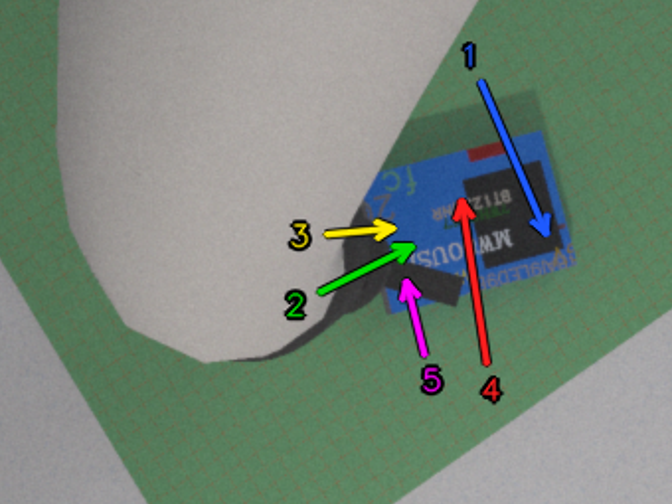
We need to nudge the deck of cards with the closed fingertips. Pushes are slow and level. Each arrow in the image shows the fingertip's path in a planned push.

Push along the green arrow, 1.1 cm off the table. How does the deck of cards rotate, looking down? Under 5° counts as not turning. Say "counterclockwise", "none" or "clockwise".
none
